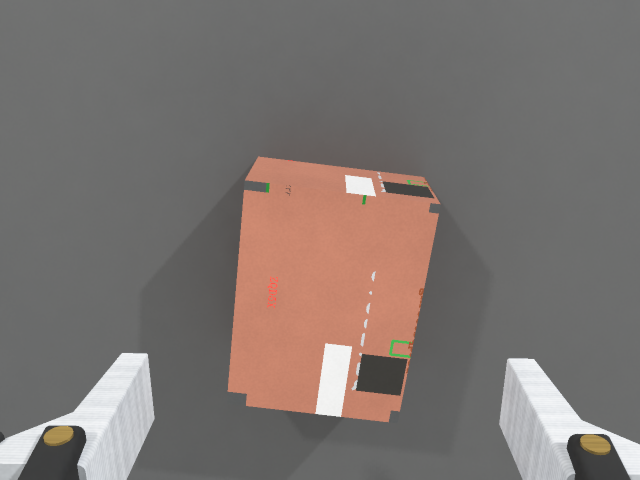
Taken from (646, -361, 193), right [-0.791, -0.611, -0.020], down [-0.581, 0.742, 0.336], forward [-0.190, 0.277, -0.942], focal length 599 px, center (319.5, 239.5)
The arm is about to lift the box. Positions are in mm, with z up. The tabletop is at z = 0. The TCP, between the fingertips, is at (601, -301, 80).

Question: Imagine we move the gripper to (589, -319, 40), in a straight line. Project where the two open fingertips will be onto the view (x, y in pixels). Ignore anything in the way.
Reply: (261, 284) and (540, 288)

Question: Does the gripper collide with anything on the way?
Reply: No.

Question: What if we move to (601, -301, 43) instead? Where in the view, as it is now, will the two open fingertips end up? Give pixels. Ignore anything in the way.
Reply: (189, 312) and (467, 315)

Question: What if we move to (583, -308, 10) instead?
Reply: (267, 281) and (499, 284)

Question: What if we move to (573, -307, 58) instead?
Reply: (276, 378) and (573, 383)
